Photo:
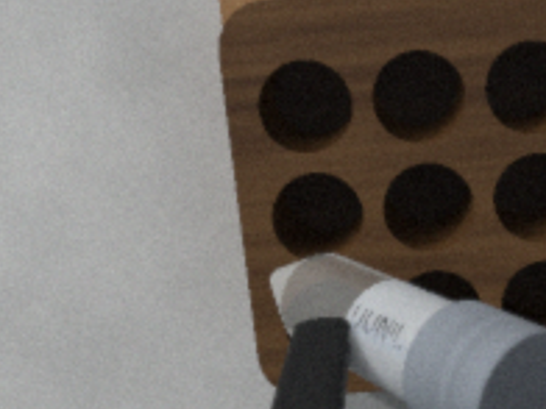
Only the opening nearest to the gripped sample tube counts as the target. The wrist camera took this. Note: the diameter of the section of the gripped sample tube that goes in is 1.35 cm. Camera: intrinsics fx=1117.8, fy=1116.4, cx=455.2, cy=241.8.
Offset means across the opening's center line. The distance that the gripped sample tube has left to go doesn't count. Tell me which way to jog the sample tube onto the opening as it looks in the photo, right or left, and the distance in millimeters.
Right, 3.5 millimeters
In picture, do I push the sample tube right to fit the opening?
Yes
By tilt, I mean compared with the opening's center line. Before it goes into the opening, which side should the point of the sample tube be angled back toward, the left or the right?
It should be angled back toward the right.
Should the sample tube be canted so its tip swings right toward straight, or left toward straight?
Right
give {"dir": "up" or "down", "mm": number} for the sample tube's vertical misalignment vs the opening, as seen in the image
{"dir": "down", "mm": 2.8}
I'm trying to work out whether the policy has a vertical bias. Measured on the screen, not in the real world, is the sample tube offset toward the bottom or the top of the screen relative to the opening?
Bottom
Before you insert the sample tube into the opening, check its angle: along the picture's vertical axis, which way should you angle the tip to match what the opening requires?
Down
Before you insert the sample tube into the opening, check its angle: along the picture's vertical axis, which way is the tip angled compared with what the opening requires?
Up
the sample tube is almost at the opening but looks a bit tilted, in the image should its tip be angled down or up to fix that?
its tip should be angled down.
